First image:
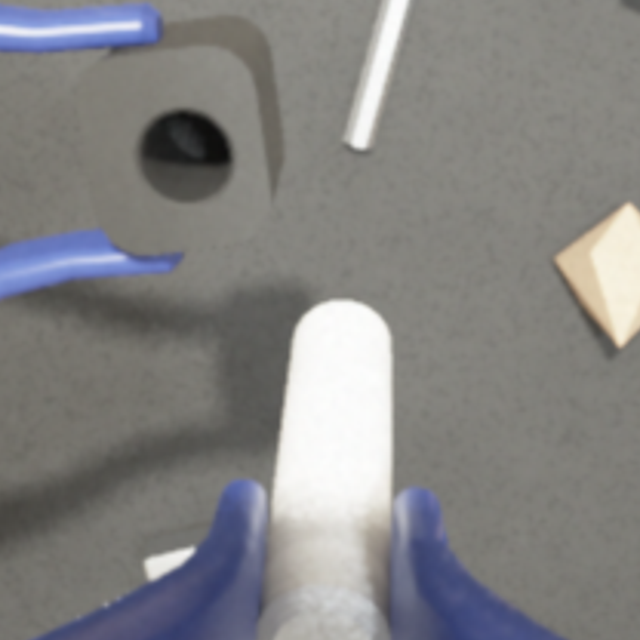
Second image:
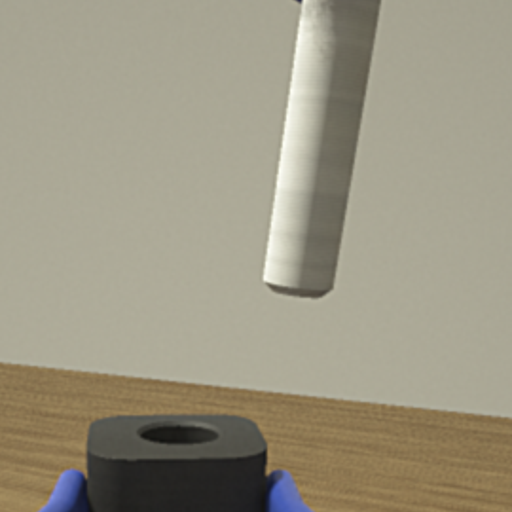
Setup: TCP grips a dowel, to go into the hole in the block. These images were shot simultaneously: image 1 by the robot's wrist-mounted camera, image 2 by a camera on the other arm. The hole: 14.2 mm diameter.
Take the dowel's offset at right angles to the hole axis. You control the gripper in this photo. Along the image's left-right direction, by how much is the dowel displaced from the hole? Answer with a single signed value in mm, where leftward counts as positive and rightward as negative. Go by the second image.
-21.1 mm
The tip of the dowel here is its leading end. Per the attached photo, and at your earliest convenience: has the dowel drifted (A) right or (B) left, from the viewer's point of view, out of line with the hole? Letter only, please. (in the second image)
A
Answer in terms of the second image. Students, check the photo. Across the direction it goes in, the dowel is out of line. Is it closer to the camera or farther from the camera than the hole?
Farther
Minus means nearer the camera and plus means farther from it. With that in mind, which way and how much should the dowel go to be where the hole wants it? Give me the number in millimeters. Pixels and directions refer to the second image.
-24.6 mm
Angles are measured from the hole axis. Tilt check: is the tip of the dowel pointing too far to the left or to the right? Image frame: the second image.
left
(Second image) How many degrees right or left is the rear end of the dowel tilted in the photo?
6° right.
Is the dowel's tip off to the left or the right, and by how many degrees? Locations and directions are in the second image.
The left, 6°
